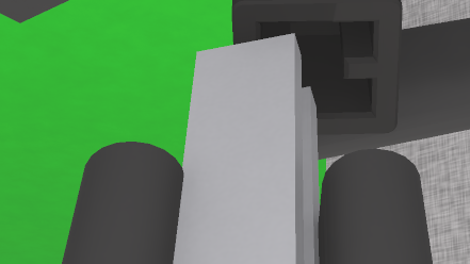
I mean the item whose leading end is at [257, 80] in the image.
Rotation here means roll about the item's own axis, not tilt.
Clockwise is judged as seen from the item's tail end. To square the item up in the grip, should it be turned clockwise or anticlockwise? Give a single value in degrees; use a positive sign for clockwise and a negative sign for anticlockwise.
16

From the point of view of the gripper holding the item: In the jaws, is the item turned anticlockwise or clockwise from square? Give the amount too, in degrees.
anticlockwise, 16°

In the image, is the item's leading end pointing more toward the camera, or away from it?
away

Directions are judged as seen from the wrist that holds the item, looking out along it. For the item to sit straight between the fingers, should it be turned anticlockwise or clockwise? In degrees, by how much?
clockwise, 16°

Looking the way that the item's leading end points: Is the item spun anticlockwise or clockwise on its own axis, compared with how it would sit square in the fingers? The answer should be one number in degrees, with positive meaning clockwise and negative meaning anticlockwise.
-16
